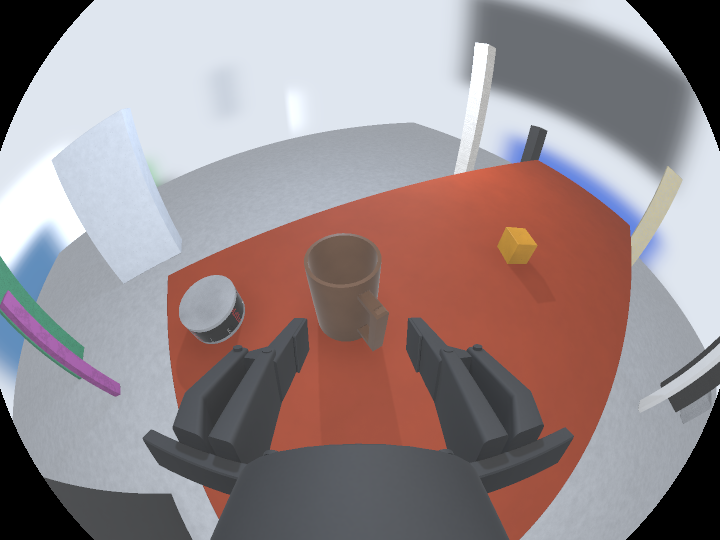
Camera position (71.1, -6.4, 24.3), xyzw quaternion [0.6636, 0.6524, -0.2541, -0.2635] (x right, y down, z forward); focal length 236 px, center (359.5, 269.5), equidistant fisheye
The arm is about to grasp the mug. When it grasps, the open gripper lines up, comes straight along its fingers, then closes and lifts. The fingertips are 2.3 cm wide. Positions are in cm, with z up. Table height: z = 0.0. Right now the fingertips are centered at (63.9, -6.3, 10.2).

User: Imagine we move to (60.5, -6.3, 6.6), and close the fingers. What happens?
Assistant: It's held firmly, and lifts cleanly.

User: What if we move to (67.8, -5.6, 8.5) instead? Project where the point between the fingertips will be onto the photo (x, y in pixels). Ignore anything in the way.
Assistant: (369, 397)
